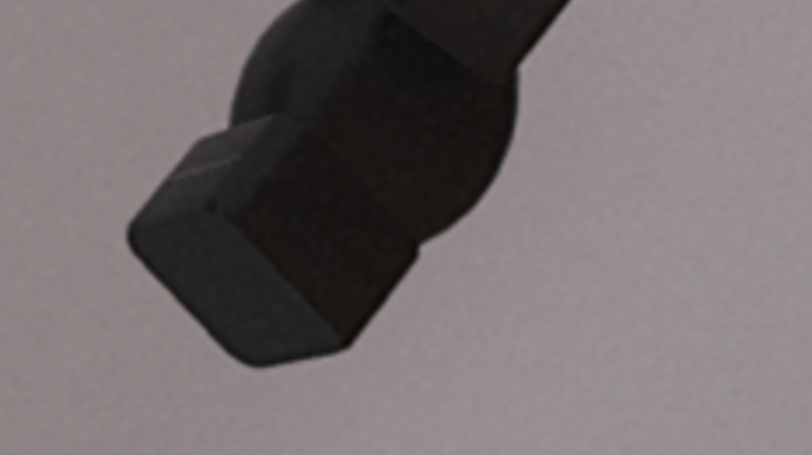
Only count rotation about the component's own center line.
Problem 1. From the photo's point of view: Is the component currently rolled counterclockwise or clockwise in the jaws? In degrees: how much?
clockwise, 20°
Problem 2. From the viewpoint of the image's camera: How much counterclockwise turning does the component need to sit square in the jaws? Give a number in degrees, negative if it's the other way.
20
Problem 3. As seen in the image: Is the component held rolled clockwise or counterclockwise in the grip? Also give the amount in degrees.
clockwise, 20°
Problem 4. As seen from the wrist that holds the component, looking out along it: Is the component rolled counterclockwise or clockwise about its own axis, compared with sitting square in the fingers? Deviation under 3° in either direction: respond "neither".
counterclockwise
